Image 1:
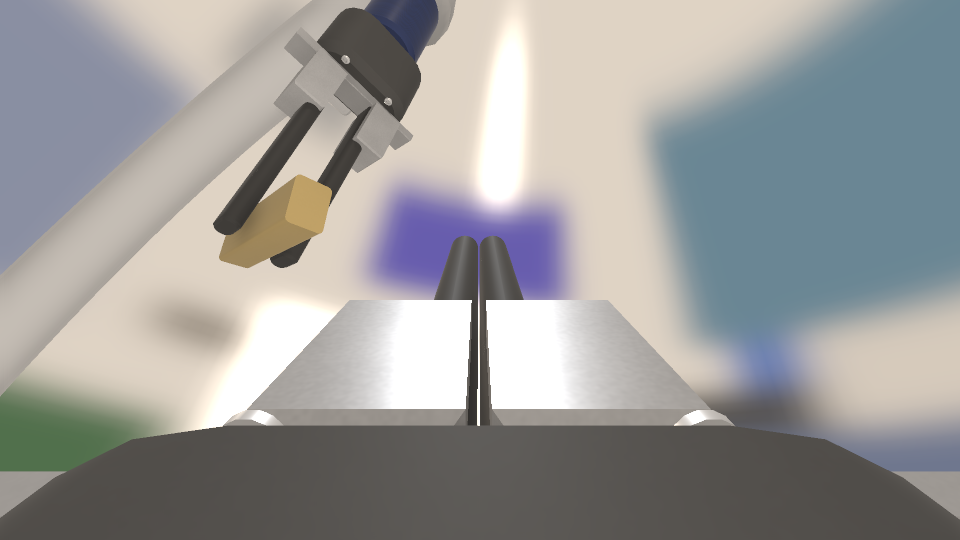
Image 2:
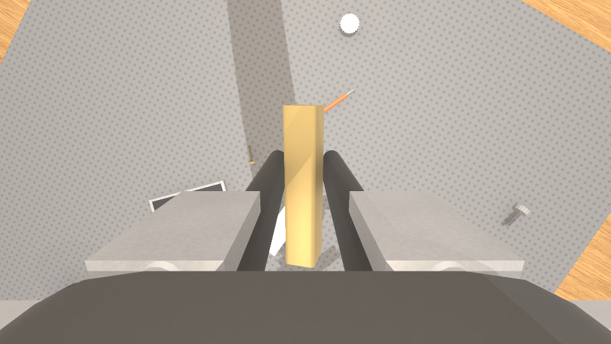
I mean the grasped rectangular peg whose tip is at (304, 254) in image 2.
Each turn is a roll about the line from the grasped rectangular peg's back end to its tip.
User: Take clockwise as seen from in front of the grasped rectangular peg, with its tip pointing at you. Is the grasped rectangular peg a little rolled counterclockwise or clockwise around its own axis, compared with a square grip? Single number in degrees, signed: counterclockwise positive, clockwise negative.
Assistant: 15

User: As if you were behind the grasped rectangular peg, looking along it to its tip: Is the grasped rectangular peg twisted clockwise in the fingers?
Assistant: yes

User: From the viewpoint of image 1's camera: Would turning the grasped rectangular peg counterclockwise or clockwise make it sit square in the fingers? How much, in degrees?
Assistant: 15° clockwise

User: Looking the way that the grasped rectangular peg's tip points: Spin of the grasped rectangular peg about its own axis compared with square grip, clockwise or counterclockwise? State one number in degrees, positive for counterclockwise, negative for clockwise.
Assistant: -15
